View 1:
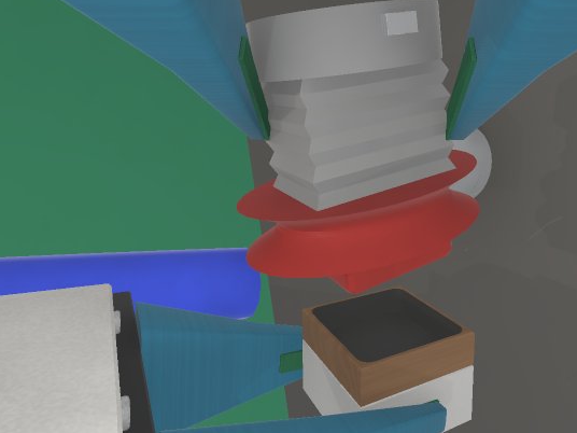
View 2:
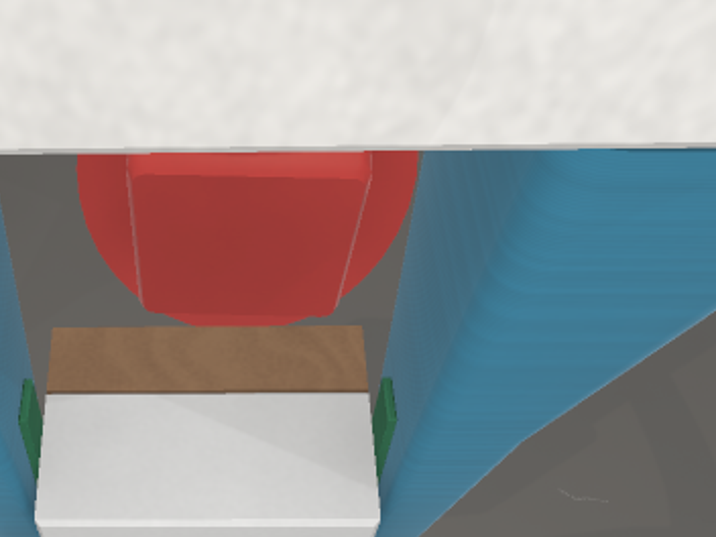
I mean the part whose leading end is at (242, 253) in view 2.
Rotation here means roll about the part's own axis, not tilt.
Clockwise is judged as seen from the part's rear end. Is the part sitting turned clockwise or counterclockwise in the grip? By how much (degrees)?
counterclockwise, 31 deg
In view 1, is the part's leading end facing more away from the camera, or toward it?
away
